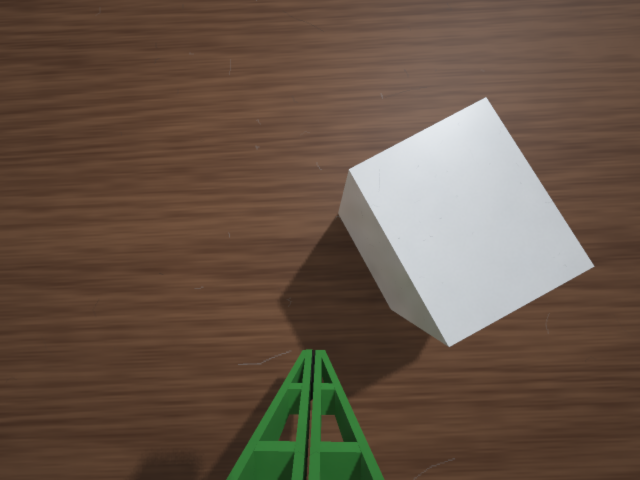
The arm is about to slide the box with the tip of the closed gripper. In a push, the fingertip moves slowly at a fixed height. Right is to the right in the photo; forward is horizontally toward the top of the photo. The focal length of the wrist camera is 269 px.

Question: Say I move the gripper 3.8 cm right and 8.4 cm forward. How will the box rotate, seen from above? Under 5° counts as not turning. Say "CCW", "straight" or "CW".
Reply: CW

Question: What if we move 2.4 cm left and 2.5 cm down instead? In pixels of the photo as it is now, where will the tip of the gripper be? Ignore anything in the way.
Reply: (269, 341)

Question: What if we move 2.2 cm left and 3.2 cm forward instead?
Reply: (263, 282)

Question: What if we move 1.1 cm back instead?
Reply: (313, 386)

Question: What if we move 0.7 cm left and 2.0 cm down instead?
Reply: (300, 344)

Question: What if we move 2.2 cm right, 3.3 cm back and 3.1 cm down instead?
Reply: (358, 404)

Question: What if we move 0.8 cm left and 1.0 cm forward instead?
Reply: (295, 334)

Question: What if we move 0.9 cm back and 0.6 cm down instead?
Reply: (314, 374)
